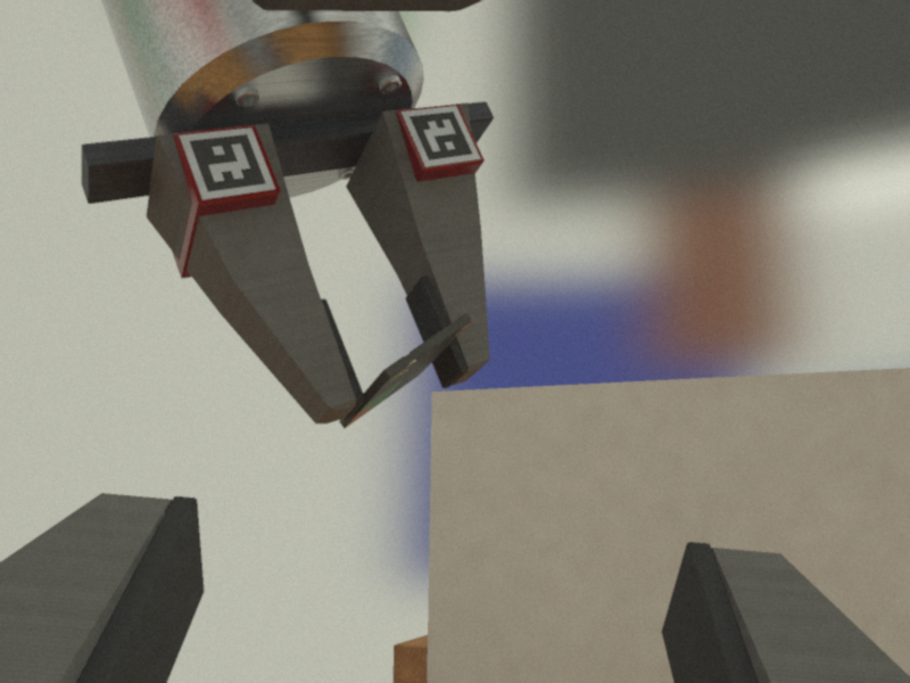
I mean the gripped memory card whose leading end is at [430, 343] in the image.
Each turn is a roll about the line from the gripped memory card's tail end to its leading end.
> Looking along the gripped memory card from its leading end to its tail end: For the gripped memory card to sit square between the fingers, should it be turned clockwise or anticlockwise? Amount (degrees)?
Clockwise, 17°
